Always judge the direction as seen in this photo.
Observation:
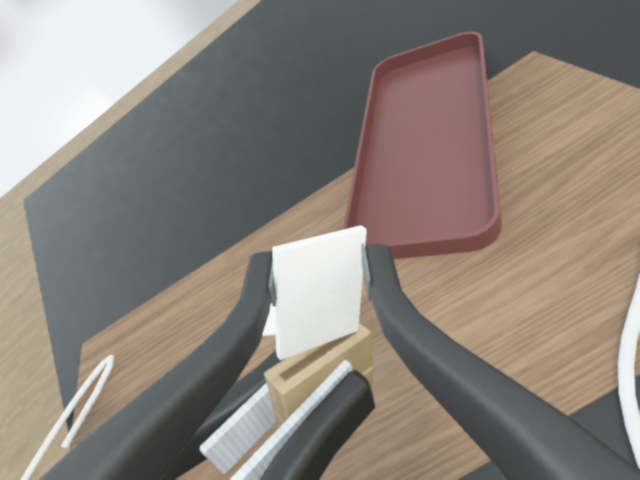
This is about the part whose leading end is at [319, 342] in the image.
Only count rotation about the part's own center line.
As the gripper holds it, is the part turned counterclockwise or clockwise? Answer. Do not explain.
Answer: Counterclockwise
